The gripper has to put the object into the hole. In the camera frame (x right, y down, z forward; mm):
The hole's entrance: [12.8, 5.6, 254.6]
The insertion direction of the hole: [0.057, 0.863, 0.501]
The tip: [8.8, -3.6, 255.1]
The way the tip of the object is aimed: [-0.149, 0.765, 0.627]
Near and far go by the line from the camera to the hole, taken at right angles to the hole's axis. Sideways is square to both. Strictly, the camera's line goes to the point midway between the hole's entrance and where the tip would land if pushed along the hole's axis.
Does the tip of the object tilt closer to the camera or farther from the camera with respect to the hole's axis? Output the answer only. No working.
farther
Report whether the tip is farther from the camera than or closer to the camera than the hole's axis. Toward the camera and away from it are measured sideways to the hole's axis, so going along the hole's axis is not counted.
farther
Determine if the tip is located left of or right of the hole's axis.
left
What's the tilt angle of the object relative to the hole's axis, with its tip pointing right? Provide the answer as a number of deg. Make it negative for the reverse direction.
-12
